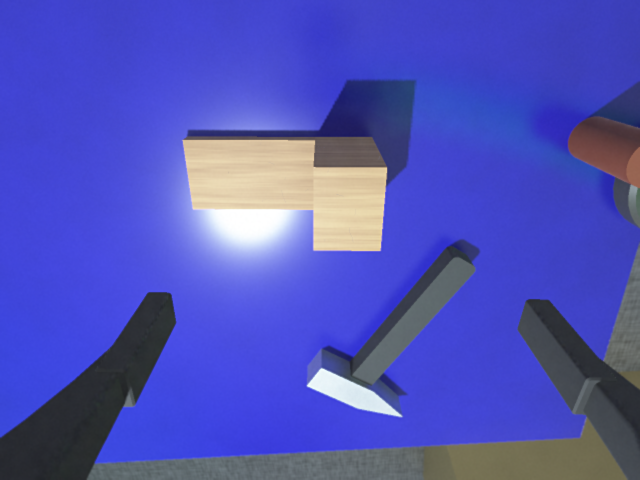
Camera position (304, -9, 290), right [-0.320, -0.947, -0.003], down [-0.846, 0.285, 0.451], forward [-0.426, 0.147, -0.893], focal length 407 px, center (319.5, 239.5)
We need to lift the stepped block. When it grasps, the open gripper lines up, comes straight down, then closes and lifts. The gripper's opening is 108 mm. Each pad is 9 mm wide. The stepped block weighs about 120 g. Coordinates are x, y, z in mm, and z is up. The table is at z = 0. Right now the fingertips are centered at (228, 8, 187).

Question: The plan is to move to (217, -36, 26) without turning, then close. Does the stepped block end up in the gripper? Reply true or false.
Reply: false

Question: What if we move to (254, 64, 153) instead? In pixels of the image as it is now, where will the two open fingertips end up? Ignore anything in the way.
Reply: (39, 241) and (324, 246)

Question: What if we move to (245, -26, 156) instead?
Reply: (265, 193) and (574, 200)
